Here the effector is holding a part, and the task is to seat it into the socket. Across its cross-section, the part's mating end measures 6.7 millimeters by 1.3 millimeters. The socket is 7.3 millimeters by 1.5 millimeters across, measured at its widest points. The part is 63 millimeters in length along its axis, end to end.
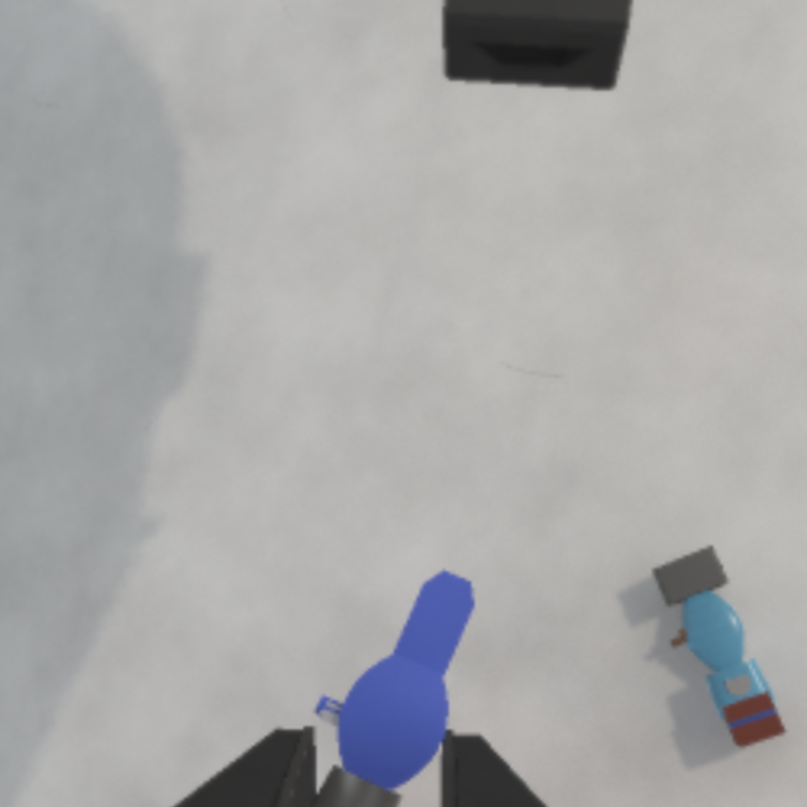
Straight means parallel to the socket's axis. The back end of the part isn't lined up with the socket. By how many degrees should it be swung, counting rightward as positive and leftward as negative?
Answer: +15°
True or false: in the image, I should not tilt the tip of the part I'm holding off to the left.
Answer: False
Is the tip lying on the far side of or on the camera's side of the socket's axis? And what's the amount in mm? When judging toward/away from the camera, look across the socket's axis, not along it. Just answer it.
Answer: Far side, 43.8 mm
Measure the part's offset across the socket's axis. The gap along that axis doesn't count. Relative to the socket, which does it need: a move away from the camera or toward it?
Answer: toward
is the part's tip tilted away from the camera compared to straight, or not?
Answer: yes
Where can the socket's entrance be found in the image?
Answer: (530, 58)
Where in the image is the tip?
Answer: (457, 576)
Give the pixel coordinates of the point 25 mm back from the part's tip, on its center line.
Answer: (372, 768)
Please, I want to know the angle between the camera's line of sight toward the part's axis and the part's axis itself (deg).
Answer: 78°
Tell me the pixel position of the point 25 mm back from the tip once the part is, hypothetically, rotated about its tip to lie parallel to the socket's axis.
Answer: (427, 783)
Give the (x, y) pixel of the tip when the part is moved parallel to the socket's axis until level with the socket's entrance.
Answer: (488, 358)
